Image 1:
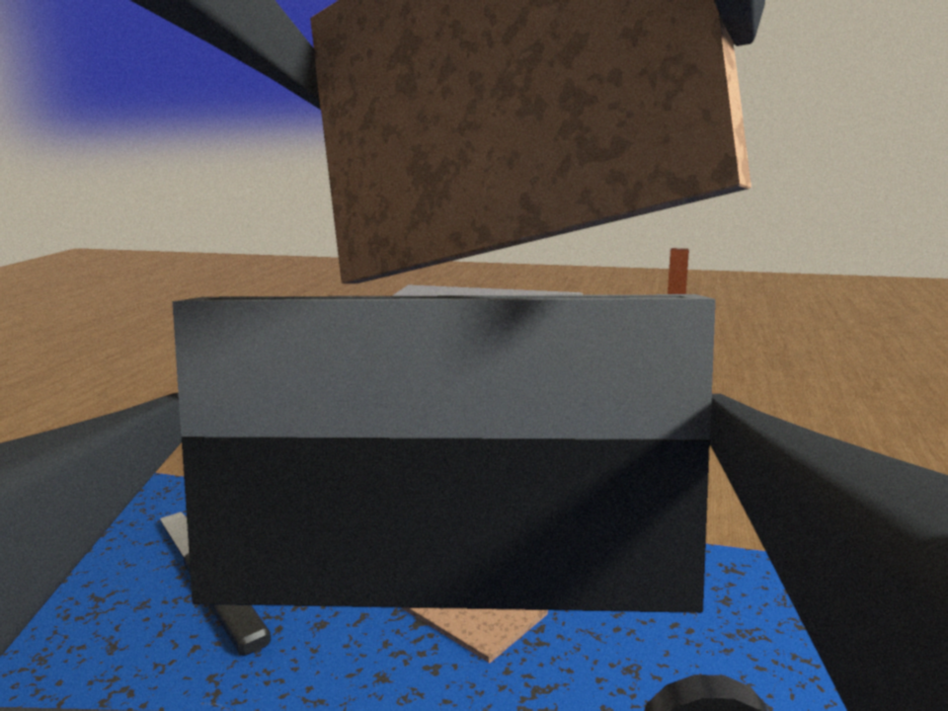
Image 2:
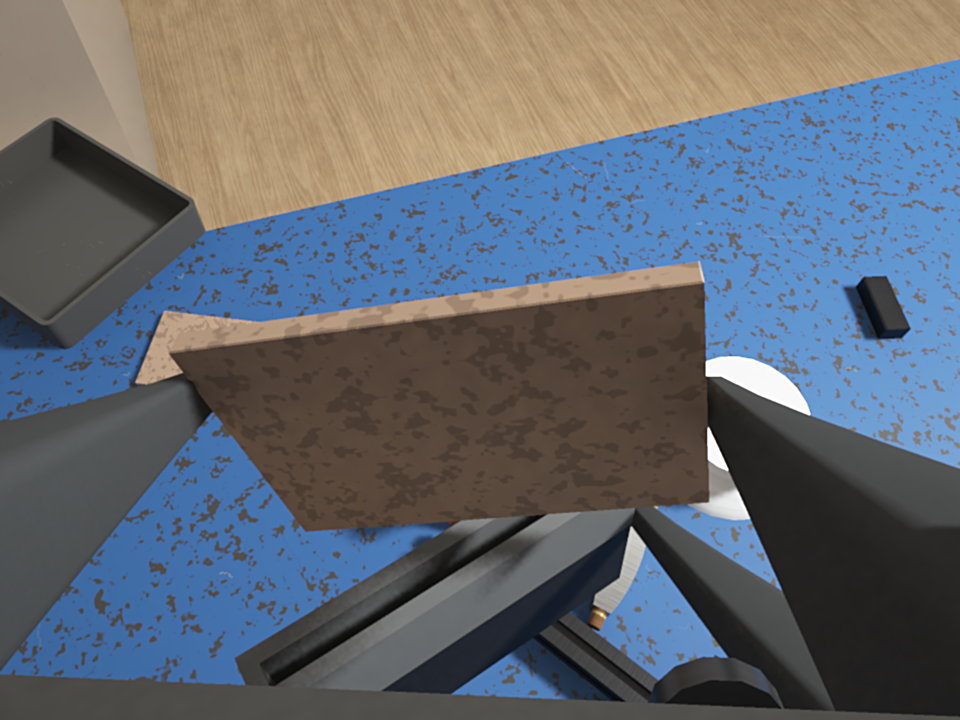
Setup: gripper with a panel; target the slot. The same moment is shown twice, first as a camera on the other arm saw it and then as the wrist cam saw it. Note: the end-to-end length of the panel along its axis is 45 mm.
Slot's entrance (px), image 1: x=442, y=297
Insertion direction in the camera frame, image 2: [0.05, 0.65, 0.76]
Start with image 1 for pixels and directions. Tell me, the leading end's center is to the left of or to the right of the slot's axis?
Right
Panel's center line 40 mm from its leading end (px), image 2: x=427, y=336
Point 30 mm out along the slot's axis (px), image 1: x=439, y=74
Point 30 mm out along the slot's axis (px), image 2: x=435, y=459
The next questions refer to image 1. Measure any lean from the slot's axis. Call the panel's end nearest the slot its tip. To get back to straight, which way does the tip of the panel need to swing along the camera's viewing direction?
Away from the camera
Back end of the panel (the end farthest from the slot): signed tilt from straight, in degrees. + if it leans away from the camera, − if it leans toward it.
9°
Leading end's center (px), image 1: x=506, y=245
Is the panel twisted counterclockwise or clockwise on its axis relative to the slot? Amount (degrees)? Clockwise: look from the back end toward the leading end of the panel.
Clockwise, 36°
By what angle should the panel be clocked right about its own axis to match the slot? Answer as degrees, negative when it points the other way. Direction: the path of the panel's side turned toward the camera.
36
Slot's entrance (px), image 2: x=453, y=558
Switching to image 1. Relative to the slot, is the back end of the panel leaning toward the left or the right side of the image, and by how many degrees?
Toward the left side, 6 degrees
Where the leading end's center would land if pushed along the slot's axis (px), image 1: x=507, y=297
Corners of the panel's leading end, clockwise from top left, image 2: x=310, y=513, x=705, y=482, x=709, y=503, x=305, y=532
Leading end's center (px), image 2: x=496, y=508
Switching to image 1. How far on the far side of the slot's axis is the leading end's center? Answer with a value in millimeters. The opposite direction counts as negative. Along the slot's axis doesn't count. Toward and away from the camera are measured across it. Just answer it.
-0.3
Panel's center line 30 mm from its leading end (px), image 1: x=481, y=31
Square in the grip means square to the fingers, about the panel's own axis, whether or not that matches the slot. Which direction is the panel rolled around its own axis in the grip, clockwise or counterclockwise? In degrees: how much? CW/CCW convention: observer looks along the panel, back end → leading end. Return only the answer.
0°
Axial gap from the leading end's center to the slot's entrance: 7.2 mm
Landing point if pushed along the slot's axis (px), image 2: x=497, y=529
